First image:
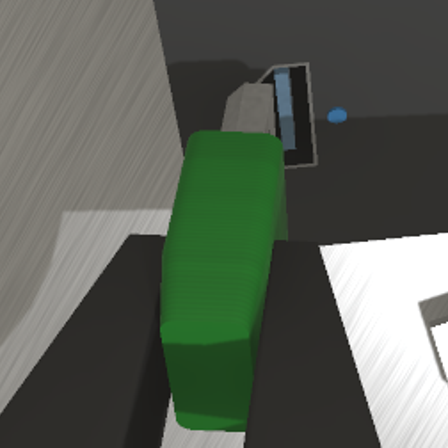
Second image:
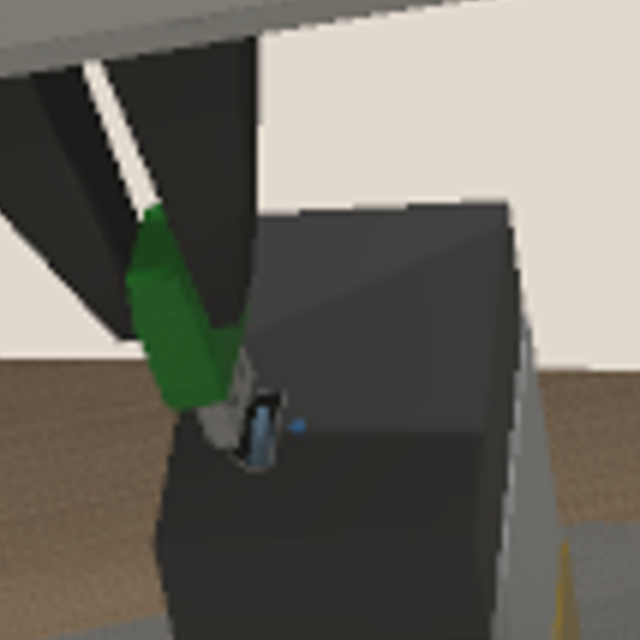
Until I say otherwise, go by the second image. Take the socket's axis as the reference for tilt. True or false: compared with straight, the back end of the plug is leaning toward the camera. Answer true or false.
false

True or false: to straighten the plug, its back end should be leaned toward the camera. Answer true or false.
true

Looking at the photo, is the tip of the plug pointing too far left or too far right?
It's pointing too far right.

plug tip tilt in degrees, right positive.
8

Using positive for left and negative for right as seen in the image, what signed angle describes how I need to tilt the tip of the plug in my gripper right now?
8°

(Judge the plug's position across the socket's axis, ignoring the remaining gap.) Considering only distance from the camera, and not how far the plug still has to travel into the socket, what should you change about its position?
Move it closer to the camera

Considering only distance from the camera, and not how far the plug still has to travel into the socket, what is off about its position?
It is too far from the camera

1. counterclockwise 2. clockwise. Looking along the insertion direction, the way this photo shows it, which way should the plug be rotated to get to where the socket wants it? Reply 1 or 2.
1

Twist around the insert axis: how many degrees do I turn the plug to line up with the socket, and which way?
2°, counterclockwise

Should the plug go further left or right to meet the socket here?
right
